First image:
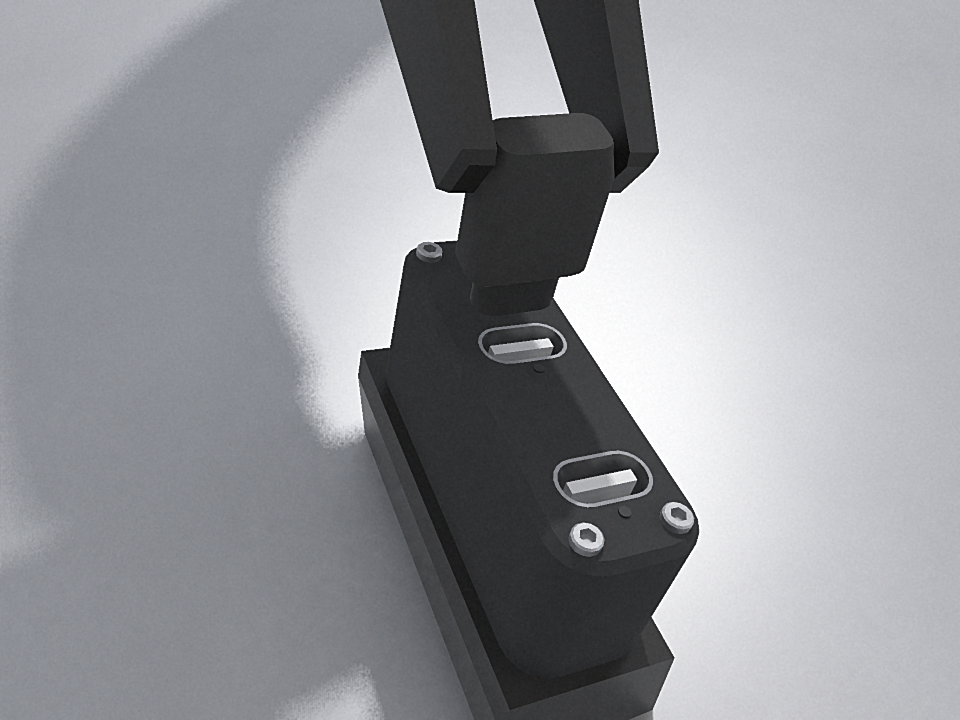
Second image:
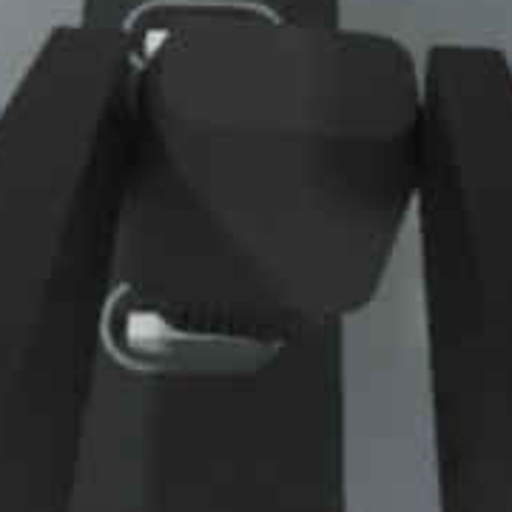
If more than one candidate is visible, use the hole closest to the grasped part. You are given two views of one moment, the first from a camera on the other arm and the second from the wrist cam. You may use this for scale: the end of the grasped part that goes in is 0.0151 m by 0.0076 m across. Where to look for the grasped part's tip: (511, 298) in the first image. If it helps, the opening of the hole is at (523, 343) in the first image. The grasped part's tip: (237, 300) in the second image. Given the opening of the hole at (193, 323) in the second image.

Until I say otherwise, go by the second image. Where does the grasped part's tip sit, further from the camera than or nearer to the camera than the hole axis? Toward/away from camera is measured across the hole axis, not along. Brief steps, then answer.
The second image: tip at (237, 300), hole at (193, 323)
The first image: tip at (511, 298), hole at (523, 343)
Let g be the gap along the axis, d the offset away from the second image's camera, and s the offset to the right in the second image
s ≈ 3.9 mm
In the second image it looks 2.0 mm out along the axis: 0.39 g + 0.92 d - 0.03 s = 2.0
In the first image it looks 6.8 mm out along the axis: 0.77 g - 0.53 d - 0.36 s = 6.8
Solving: g = 9.5 mm, d = -1.7 mm
=> nearer
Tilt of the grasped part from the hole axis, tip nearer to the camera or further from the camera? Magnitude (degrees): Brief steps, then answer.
If it were straight, the grasped part would be seen about 24° from end-on
It's seen about 29° from end-on
Its tail end leans 29 - 24 = 5° further from the camera, so its tip points nearer to the camera
=> 5 degrees nearer
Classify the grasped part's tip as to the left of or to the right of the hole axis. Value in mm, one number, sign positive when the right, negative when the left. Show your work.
Tip at (237, 300), hole at (193, 323)
Gap along the axis ≈ 9.5 mm
Pushed straight in, it lands at (234, 342)
Its miss has a component of 41.8 px to the right
Scale that way ≈ 10.76 px/mm
Offset = 41.8 / 10.76 = 3.9 mm
=> 3.9
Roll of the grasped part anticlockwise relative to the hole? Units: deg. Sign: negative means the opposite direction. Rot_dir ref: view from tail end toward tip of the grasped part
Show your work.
Across its tip, its midline runs from (152, 293) to (321, 307)
Matched to the hole, that would run from (152, 295) to (321, 305)
So it's rolled about 2° clockwise
=> -2
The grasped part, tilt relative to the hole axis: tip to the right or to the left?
left
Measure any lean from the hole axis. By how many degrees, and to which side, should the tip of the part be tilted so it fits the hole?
4° to the right
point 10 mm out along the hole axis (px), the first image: (535, 300)
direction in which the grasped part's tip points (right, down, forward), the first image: [-0.15, 0.67, 0.73]
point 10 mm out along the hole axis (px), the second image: (194, 278)
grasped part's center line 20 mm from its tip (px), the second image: (266, 179)
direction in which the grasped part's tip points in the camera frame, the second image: [-0.18, 0.58, 0.79]
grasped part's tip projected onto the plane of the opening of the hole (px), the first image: (500, 338)
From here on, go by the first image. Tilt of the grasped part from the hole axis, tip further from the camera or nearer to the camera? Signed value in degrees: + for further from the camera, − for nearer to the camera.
6
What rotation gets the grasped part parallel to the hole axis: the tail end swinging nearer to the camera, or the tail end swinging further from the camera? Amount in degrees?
6 degrees further
